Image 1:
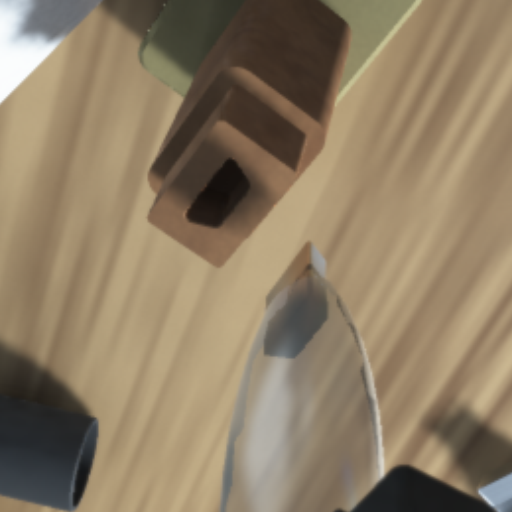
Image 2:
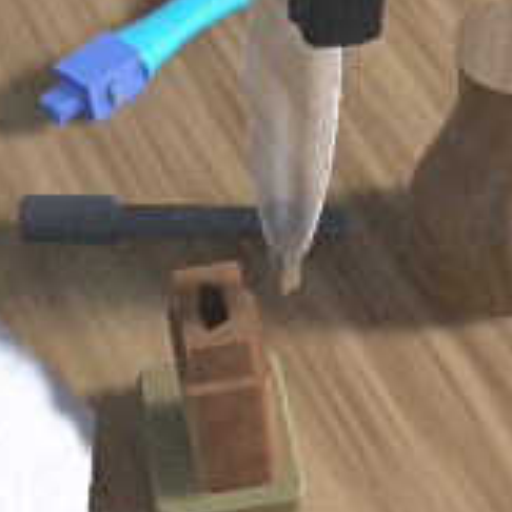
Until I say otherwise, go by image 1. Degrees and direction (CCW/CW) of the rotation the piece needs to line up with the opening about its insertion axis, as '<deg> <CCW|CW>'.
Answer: 3 CW

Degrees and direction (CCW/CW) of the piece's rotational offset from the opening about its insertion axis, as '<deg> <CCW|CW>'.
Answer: 3 CCW

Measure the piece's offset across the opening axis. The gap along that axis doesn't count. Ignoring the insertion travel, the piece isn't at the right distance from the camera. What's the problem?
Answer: It's too far from the camera.

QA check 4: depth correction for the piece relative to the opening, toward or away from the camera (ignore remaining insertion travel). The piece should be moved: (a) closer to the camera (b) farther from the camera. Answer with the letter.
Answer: a

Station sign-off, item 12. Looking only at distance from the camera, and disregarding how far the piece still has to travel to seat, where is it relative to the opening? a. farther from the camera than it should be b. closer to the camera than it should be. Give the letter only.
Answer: a

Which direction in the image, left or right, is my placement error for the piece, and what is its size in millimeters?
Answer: Right, 10.7 mm

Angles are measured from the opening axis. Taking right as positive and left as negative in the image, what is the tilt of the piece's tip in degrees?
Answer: -7°

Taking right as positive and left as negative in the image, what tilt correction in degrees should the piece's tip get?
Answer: 7°

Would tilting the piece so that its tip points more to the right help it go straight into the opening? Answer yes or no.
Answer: yes

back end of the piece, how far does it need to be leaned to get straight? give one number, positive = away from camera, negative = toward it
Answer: +4°
